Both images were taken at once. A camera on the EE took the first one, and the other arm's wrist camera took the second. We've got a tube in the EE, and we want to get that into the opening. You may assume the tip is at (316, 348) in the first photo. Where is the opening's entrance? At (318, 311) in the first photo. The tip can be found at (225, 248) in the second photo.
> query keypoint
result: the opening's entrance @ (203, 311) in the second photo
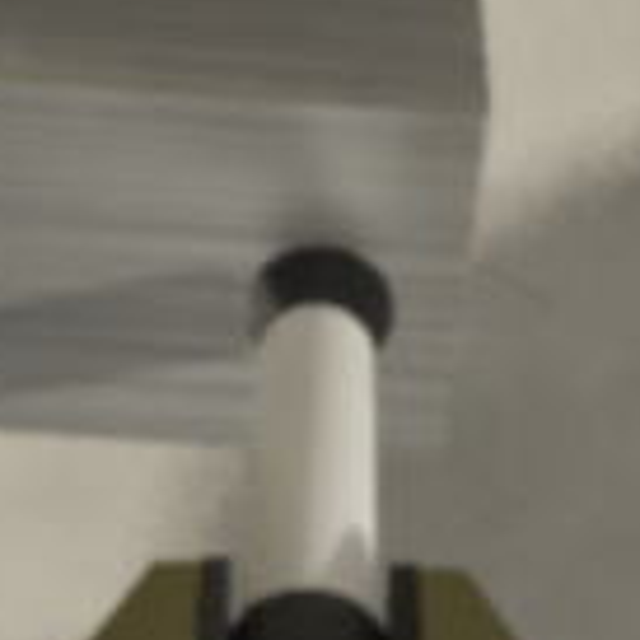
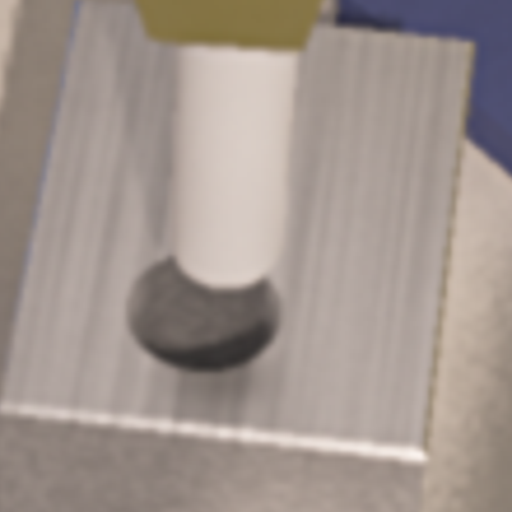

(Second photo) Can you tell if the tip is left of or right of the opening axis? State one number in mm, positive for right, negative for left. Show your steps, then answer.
Tip at (225, 248), opening at (203, 311)
Gap along the axis ≈ 7.2 mm
Pushed straight in, it lands at (222, 311)
Its miss has a component of 18.3 px right
Scale that way ≈ 13.36 px/mm
Offset = 18.3 / 13.36 = 1.4 mm
Answer: 1.4
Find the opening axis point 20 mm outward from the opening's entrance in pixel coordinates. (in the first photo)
(313, 465)
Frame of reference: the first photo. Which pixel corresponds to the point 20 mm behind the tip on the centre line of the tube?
(311, 513)
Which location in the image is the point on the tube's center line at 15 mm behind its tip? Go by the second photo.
(233, 107)
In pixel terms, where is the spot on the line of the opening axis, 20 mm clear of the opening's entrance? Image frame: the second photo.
(212, 127)
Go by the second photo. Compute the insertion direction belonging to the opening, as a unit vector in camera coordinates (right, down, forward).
[-0.02, 0.56, 0.83]
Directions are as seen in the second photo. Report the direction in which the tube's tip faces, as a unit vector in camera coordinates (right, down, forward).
[-0.02, 0.56, 0.83]
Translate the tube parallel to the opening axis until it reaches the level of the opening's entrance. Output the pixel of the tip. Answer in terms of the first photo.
(318, 296)
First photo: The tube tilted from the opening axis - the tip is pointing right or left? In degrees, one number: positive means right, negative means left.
0
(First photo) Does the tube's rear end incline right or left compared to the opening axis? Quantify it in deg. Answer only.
0 degrees
